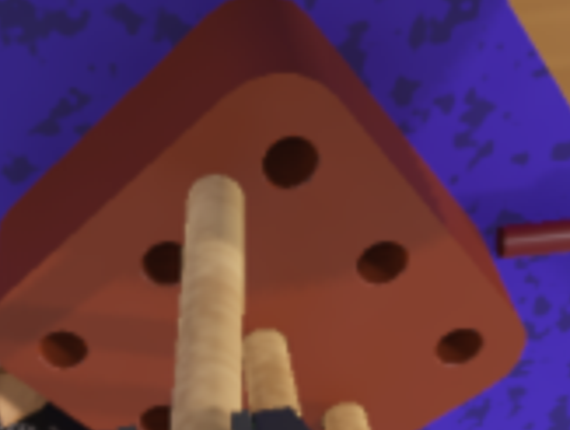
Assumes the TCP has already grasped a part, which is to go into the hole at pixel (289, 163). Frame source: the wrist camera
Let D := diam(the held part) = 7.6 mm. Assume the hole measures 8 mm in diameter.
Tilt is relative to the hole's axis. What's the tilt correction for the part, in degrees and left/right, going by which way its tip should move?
6.3° left
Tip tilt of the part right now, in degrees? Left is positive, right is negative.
-6.3°
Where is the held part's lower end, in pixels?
[215, 200]
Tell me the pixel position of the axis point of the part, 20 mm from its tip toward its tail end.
[211, 291]
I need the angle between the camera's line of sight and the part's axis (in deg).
32.3 degrees
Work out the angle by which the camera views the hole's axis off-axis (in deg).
31.1 degrees
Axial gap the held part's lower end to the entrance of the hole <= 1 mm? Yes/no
no
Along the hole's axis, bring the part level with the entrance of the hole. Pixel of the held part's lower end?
[211, 174]
